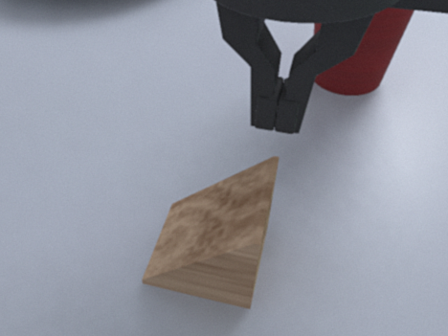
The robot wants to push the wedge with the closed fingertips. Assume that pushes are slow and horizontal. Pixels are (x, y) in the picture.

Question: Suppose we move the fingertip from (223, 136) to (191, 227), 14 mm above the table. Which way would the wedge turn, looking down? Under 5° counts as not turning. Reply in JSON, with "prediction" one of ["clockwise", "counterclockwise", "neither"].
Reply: {"prediction": "counterclockwise"}
